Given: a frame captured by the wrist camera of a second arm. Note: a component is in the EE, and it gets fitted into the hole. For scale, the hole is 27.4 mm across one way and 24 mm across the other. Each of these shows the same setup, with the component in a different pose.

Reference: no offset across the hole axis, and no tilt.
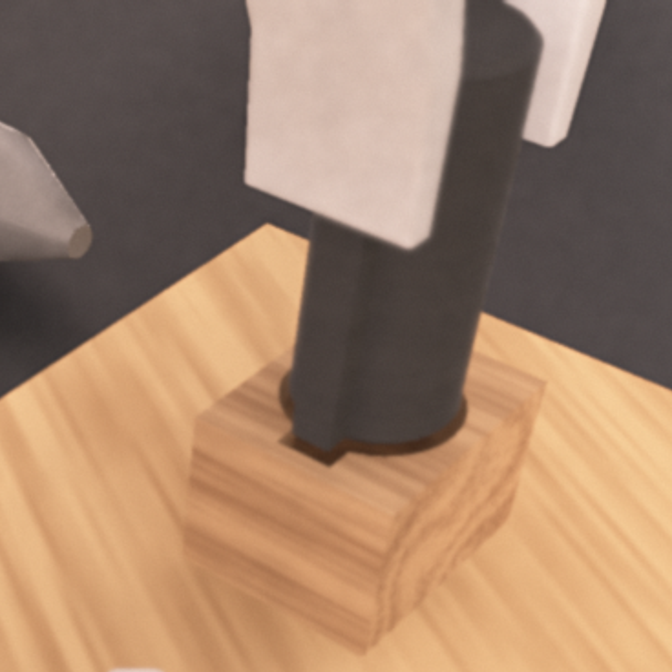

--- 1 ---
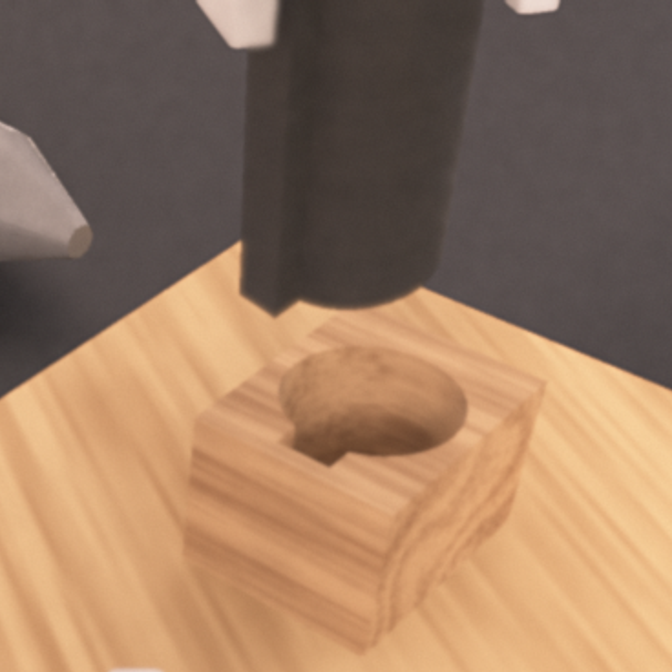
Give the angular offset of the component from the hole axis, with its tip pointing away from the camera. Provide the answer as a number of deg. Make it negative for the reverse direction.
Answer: +10.5
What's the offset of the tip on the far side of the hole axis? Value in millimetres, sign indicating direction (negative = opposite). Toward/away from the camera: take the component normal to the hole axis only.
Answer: -7
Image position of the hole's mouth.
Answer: (372, 399)

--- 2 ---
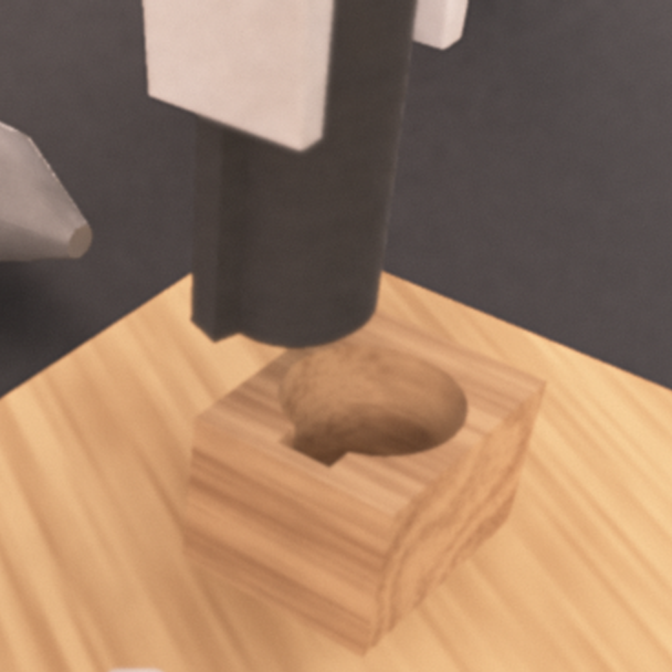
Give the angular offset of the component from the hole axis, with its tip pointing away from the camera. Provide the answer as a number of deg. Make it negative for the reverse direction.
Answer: +2.5
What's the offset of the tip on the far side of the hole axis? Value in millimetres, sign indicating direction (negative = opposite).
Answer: +11
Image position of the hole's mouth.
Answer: (372, 399)

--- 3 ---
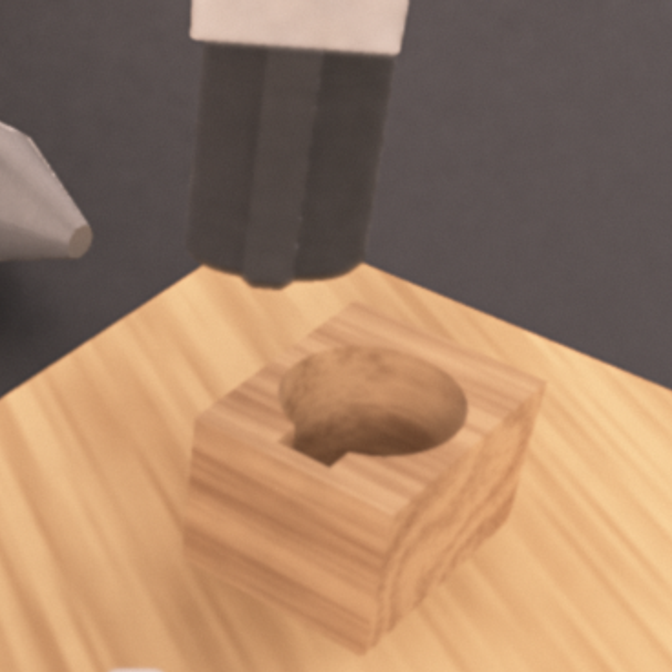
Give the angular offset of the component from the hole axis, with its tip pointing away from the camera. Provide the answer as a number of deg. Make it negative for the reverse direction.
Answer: -16.2
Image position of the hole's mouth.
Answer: (372, 399)

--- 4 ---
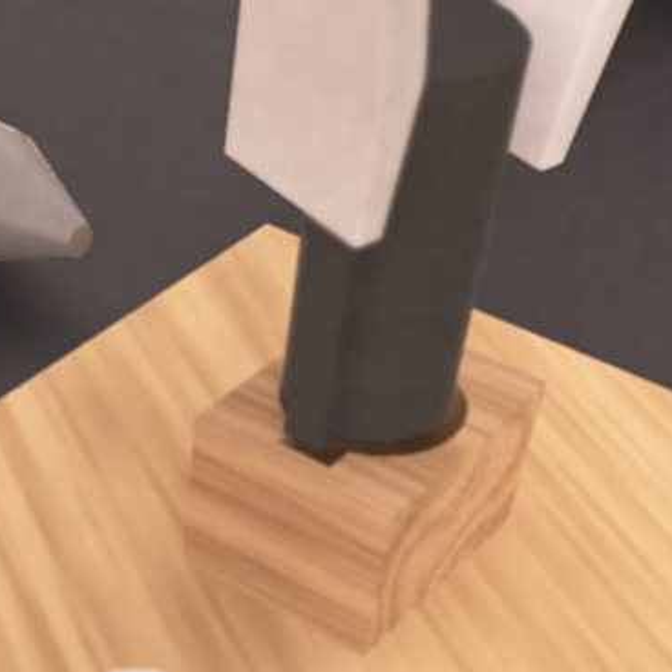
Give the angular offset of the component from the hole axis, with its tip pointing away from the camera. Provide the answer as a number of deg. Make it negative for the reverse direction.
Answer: +0.4
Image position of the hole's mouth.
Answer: (372, 399)

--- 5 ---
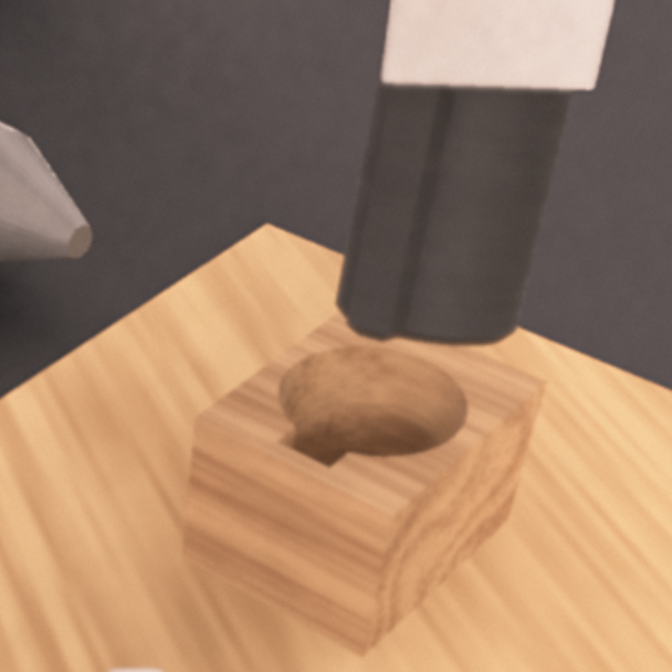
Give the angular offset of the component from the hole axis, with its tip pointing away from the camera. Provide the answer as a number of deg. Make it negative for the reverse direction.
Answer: -20.4
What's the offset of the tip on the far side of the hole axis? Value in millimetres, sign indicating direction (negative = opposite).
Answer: -2
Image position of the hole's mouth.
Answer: (372, 399)

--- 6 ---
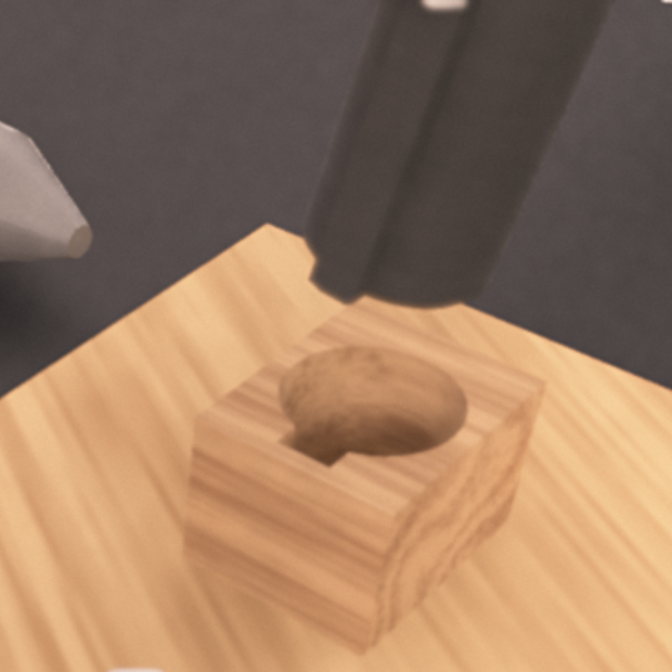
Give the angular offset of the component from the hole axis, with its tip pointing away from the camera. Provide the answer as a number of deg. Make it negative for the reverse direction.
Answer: -2.9
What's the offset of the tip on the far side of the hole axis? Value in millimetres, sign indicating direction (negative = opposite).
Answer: -11
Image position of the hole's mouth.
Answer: (372, 399)

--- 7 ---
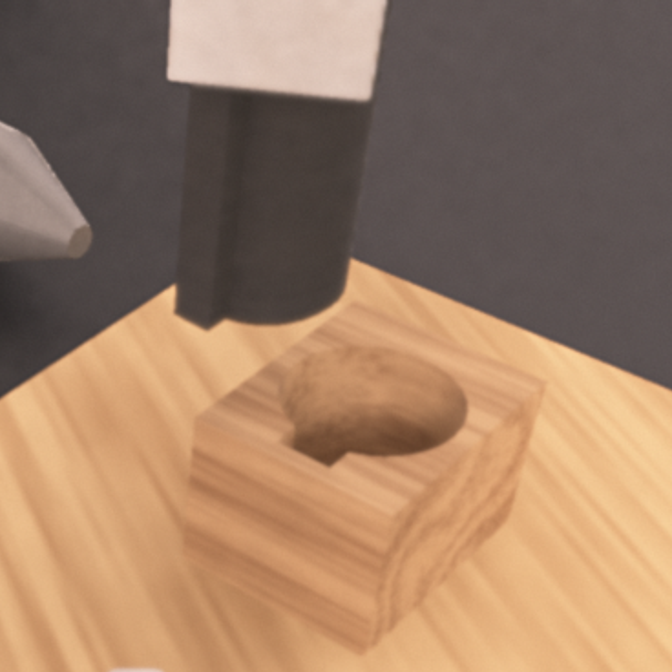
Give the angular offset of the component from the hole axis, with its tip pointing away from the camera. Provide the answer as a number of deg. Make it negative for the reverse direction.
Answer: +0.1
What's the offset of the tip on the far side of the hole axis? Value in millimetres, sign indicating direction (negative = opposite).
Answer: +7
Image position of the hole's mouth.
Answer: (372, 399)
